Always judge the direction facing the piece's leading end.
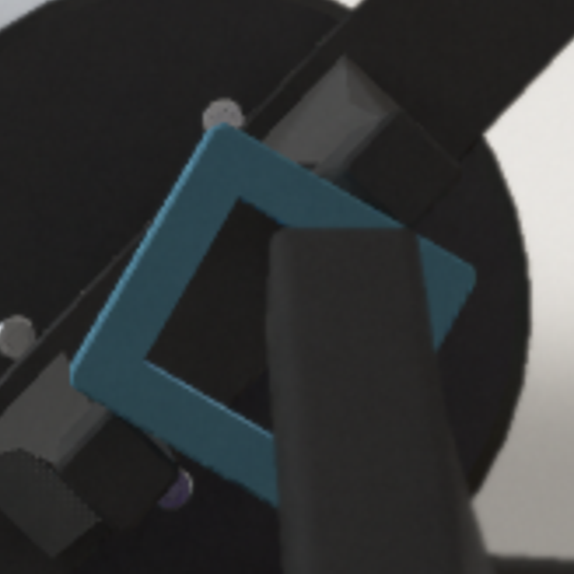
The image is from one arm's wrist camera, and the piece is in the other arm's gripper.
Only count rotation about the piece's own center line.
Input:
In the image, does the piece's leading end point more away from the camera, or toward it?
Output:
Toward
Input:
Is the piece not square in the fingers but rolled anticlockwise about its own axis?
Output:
Yes
